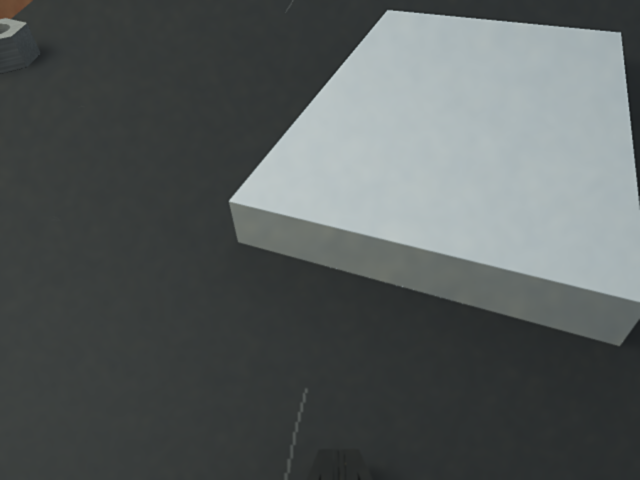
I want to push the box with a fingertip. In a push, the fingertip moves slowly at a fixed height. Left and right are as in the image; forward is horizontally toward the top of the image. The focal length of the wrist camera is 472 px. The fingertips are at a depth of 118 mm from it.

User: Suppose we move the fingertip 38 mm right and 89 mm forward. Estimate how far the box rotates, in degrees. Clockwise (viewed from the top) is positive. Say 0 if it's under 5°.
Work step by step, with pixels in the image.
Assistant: The push goes from (339, 462) to (430, 219).
In the image, it goes mostly up.
The center of mass is at (462, 119). Projected to the push's height, it's at (461, 128).
The push's line passes through the center of mass.
Pushing up, through the center of mass, slides it with almost no turn.
Answer: 0

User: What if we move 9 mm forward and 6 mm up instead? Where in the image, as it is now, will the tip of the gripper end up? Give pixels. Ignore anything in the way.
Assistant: (337, 417)
